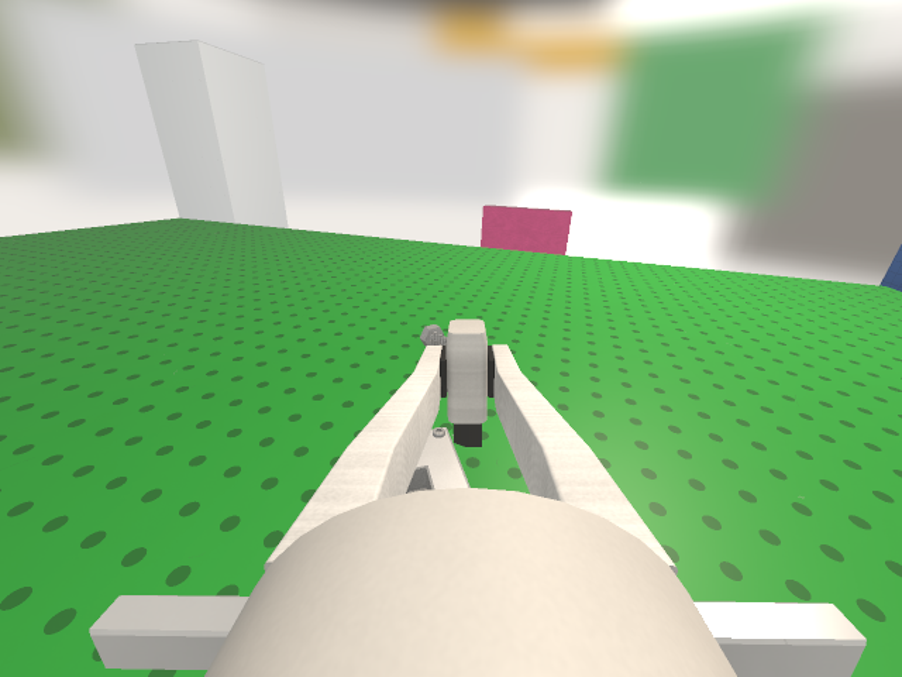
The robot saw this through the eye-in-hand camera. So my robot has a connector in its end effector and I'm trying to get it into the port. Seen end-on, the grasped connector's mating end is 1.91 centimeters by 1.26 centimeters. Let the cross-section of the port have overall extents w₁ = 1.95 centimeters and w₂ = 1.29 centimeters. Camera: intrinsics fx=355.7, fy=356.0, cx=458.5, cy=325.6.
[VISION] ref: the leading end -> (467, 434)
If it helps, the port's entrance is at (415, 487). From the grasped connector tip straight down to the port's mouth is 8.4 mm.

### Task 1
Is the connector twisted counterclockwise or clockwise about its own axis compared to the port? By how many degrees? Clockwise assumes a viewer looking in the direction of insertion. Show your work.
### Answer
Across its leading end, its midline runs from (454, 434) to (480, 434)
Matched to the port, that would run from (454, 436) to (480, 432)
So it's rolled about 18° clockwise
=> 18 degrees clockwise
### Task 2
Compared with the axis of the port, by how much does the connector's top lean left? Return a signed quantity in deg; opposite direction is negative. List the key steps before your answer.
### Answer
Leading end at (467, 434)
50 mm back along its center line: (466, 333)
If it were straight, that would be at (473, 338)
The difference has a component of 5.8 px left
At about 2.37 px/mm, that's 5.8 / 2.37 = 2.4 mm
Its top leans asin(2.4 / 50) = 3° that way, so its leading end points right
=> 3
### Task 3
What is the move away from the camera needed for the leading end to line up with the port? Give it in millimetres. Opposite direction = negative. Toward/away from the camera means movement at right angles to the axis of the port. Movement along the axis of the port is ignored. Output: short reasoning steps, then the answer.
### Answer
Leading end at (467, 434), port at (415, 487)
Gap along the axis ≈ 8.4 mm
Pushed straight in, it lands at (466, 448)
Its miss has a component of 39.8 px away from the camera
Scale that way ≈ 1.7 px/mm
Offset = 39.8 / 1.7 = 23.4 mm
=> -23.4
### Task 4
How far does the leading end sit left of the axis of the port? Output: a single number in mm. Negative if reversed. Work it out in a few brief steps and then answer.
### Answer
Leading end at (467, 434), port at (415, 487)
Gap along the axis ≈ 8.4 mm
Pushed straight in, it lands at (466, 448)
Its miss has a component of 49.7 px right
Scale that way ≈ 2.23 px/mm
Offset = 49.7 / 2.23 = 22.3 mm
=> -22.3
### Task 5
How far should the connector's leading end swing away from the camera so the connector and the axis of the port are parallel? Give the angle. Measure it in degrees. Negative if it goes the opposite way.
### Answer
6
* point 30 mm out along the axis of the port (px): (414, 430)
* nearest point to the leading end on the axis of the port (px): (415, 472)
